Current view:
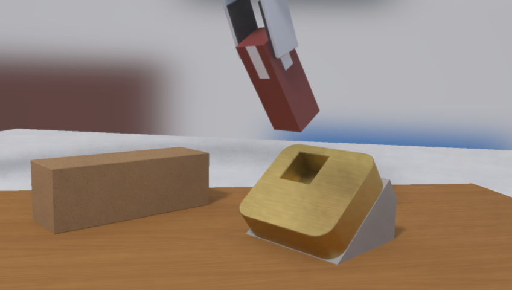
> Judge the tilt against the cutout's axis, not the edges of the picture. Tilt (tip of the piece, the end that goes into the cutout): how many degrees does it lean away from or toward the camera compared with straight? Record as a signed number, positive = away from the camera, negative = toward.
-3°

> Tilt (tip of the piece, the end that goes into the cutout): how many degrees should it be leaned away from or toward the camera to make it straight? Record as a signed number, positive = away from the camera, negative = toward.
3°

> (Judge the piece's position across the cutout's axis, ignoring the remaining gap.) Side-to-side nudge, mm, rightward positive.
-10 mm

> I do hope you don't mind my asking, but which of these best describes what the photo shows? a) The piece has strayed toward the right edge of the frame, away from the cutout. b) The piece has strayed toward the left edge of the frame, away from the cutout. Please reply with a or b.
a

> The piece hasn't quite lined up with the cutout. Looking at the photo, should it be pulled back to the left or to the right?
It should be pulled back to the left.

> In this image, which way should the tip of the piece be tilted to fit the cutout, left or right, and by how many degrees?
Right, 2 degrees

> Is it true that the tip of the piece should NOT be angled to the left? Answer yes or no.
yes

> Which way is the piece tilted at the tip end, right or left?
Left

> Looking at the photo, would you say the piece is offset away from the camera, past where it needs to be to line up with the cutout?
Yes

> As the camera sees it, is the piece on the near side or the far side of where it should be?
the far side
